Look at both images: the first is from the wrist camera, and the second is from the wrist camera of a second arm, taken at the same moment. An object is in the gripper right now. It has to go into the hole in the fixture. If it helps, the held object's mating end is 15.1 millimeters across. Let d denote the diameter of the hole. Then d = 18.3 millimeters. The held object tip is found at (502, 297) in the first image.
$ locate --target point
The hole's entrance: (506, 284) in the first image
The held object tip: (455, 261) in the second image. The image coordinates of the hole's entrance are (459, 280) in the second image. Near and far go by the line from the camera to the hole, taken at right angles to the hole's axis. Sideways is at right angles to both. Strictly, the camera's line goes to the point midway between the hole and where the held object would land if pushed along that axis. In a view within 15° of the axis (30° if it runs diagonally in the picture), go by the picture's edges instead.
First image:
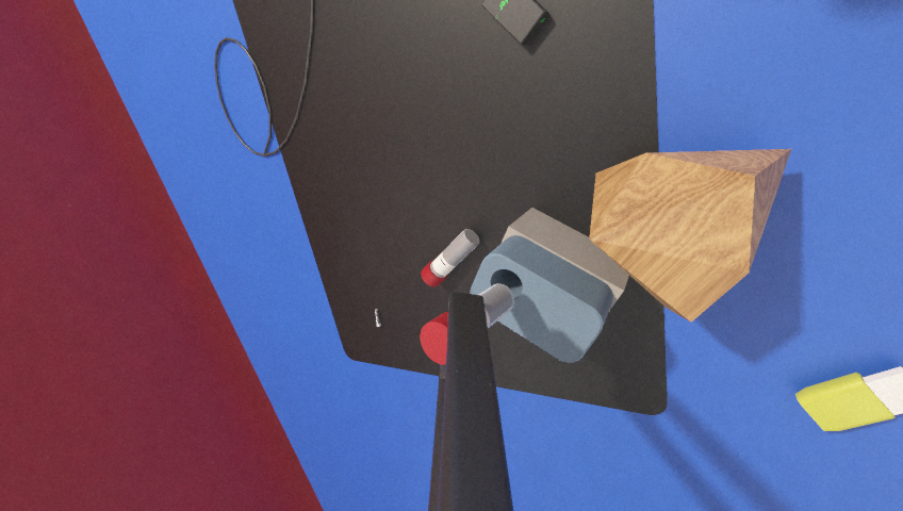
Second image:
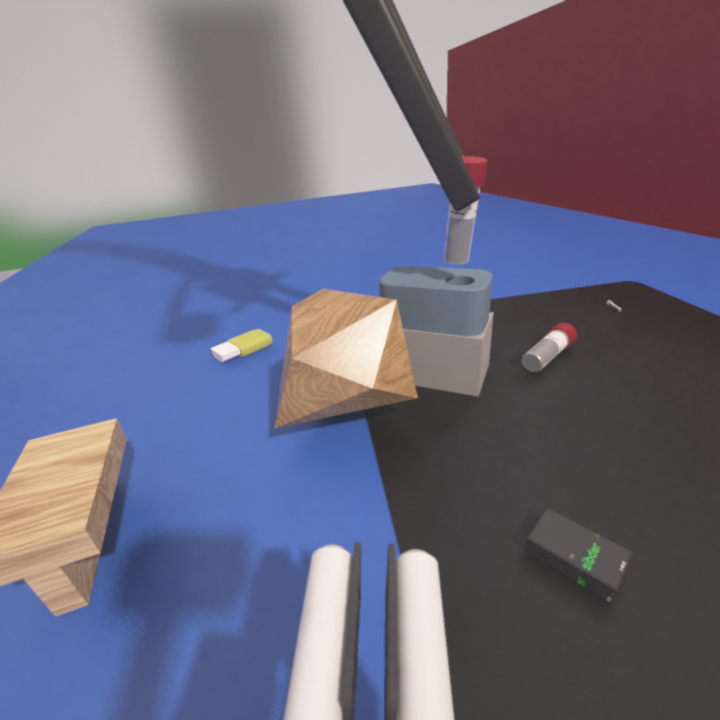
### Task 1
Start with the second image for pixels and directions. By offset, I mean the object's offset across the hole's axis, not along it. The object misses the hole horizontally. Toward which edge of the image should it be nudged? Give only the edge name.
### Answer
right
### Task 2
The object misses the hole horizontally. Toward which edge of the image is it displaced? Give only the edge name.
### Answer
left
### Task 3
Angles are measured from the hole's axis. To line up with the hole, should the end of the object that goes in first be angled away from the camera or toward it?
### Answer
toward
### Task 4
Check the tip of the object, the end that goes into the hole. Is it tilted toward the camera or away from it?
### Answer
Away from it
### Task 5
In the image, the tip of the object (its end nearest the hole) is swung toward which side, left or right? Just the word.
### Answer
left
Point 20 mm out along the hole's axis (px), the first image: (490, 301)
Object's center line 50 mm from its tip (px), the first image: (446, 337)
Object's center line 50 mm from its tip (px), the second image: (467, 171)
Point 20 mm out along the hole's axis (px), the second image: (461, 248)
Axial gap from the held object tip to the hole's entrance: 12 mm
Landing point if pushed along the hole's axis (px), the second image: (455, 280)
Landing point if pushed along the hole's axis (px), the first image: (511, 287)
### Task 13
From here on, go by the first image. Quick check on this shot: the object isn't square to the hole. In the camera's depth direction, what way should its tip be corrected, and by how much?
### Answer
Toward the camera, 3°
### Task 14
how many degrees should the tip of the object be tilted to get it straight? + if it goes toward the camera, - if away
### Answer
+3°
